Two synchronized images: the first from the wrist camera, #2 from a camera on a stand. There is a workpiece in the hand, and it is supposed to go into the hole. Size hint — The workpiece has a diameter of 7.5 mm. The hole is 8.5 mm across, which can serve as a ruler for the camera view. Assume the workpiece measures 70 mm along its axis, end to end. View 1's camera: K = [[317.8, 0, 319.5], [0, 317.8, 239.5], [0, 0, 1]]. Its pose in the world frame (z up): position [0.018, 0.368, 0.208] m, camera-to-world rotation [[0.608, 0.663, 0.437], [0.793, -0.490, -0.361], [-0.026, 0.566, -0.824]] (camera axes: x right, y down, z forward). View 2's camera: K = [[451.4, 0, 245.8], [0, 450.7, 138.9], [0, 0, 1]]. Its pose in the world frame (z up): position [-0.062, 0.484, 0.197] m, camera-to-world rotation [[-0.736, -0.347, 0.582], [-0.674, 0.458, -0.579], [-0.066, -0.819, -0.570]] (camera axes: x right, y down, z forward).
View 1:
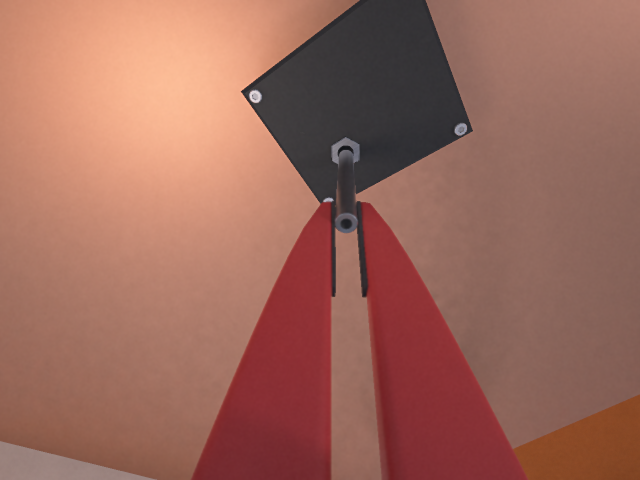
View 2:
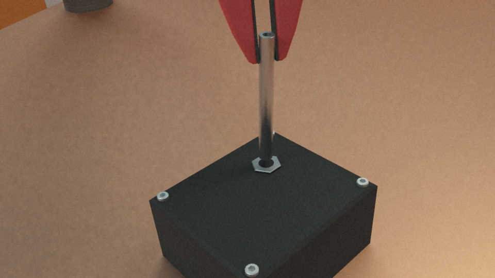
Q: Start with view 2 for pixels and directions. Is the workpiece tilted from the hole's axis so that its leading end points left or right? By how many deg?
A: 3° left
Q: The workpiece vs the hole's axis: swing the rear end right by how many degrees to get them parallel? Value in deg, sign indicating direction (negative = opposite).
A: -3
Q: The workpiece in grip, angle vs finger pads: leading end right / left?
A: left
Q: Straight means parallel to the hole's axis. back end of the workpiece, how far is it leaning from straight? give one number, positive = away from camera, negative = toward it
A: -2°
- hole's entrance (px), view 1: (345, 153)
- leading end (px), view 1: (345, 157)
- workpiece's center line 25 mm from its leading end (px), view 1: (346, 174)
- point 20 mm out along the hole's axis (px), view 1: (347, 167)
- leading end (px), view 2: (265, 155)
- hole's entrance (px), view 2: (266, 162)
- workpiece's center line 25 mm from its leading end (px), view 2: (266, 117)
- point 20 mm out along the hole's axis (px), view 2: (264, 132)
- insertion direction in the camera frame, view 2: [0.07, 0.82, 0.57]
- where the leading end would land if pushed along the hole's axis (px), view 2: (266, 162)
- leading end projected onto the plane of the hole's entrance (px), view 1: (345, 154)
